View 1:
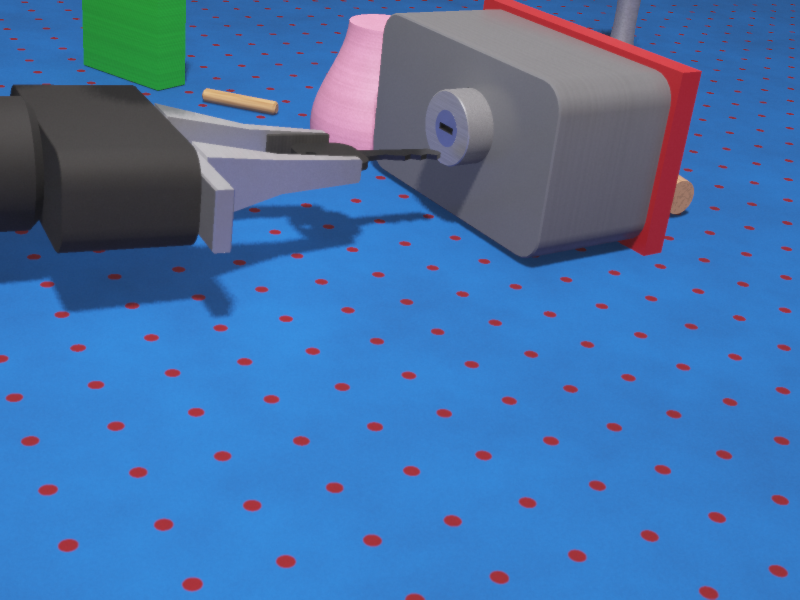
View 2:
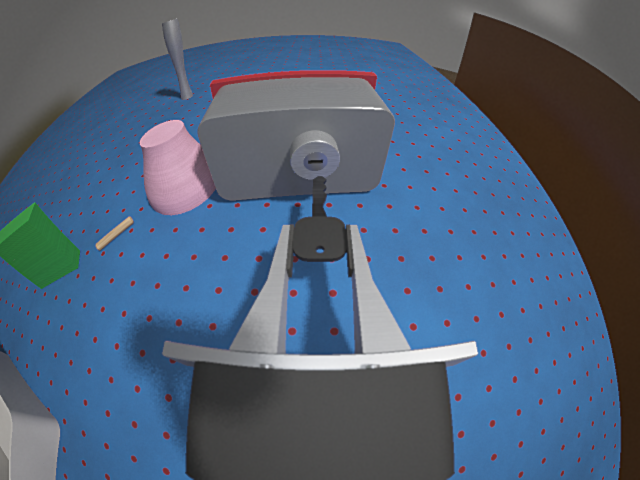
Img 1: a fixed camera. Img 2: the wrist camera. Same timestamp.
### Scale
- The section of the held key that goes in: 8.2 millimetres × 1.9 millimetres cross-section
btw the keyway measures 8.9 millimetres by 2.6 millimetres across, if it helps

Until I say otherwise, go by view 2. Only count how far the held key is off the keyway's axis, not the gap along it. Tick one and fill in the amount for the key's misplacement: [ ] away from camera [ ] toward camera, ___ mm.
Away from camera, 9 mm
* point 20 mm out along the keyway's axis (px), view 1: (402, 133)
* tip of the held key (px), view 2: (319, 177)
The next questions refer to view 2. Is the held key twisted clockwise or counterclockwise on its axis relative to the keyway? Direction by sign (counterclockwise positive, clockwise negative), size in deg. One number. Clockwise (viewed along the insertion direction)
1
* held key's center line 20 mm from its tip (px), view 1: (392, 155)
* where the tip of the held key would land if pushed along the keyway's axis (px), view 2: (319, 173)
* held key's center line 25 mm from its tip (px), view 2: (319, 206)
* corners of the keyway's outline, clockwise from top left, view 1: (439, 121), (453, 128), (452, 135), (439, 128)
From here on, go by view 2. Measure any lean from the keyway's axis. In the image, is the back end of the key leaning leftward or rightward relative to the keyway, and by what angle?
Leftward, 6°
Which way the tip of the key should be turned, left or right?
It should be turned to the left.
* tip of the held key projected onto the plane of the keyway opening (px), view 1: (446, 153)
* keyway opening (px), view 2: (315, 161)
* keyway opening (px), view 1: (446, 128)
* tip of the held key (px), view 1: (439, 154)
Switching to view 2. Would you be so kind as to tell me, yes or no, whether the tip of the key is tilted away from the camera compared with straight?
Yes
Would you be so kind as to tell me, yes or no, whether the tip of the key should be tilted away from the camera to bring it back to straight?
No
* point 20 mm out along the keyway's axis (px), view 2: (319, 184)
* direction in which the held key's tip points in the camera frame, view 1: [0.89, -0.08, 0.45]
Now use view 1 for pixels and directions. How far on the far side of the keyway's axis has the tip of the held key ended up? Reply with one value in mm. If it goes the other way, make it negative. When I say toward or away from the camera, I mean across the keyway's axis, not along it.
1
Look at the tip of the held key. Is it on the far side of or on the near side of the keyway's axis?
far side
